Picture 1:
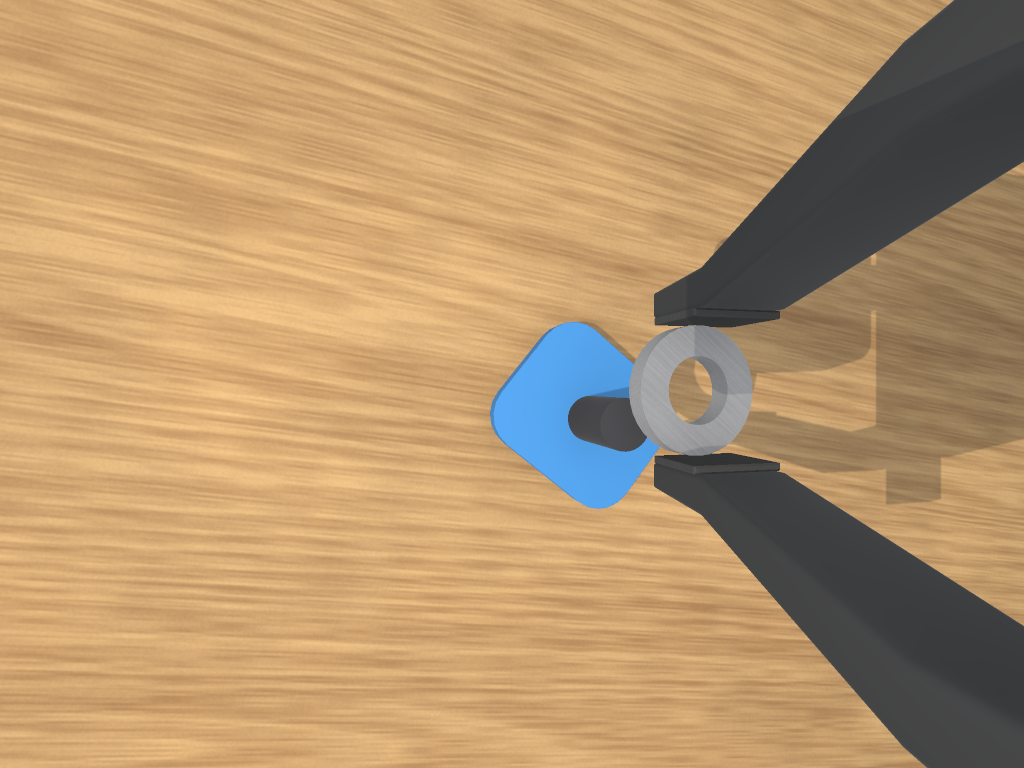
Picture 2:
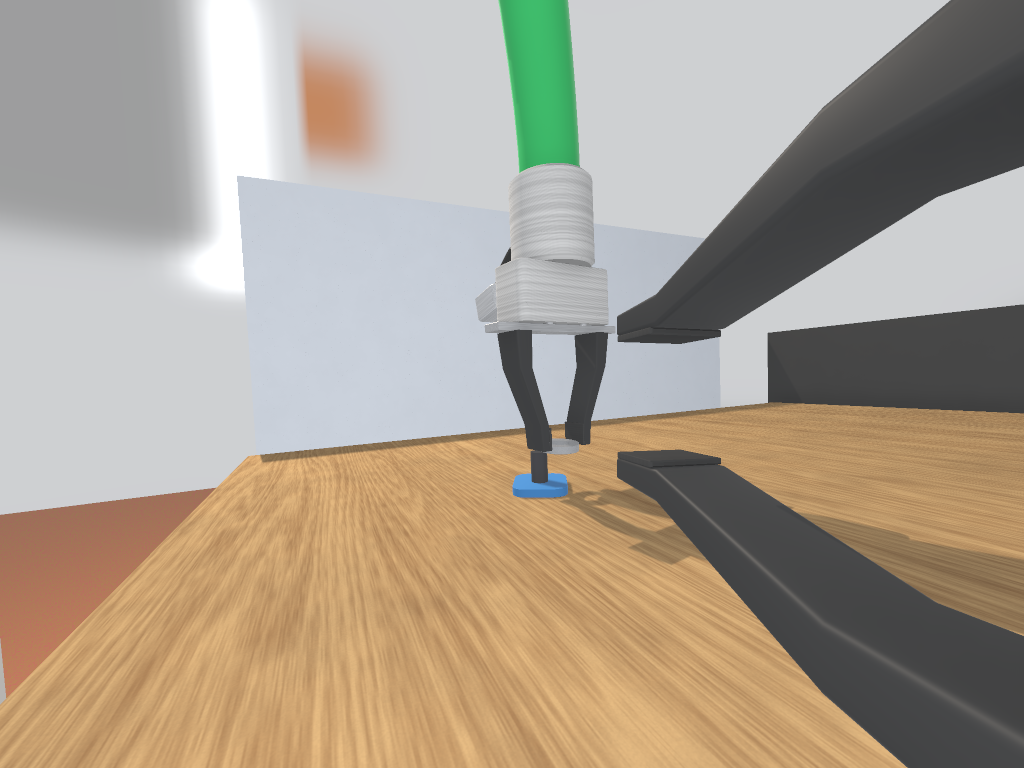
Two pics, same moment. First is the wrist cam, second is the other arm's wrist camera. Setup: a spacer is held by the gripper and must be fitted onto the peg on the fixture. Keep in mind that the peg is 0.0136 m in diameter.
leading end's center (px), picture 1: [684, 390]
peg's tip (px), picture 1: [625, 424]
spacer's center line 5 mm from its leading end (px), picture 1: [696, 390]
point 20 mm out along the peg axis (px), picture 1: [667, 431]
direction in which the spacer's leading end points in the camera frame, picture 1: [-0.29, 0.00, 0.96]
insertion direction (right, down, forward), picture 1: [-0.23, 0.00, 0.97]
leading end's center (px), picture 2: [558, 449]
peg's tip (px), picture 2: [538, 451]
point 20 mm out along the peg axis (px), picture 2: [537, 427]
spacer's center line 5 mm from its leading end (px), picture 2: [558, 443]
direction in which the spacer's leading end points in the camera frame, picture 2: [0.01, 1.00, 0.10]
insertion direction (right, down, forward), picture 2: [0.04, 1.00, 0.05]
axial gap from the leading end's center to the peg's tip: 2.2 mm
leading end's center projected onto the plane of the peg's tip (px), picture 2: [558, 452]
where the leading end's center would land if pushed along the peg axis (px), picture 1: [679, 390]
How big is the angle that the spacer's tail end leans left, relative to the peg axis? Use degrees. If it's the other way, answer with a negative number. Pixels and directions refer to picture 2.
-2
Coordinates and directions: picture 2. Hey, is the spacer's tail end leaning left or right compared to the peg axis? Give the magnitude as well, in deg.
2° right
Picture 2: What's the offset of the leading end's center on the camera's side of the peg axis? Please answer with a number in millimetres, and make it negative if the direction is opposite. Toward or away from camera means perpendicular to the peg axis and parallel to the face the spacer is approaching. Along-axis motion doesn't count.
+6.4
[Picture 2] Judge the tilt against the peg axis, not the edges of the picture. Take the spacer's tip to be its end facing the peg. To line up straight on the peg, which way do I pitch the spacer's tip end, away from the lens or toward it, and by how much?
Toward the lens, 3°
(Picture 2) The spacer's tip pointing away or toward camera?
away
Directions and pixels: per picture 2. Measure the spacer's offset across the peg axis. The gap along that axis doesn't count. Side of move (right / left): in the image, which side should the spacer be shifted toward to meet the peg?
Left
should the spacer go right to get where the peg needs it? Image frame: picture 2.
no
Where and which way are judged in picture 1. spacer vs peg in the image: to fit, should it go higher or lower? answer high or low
low
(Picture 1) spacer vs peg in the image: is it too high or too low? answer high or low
high
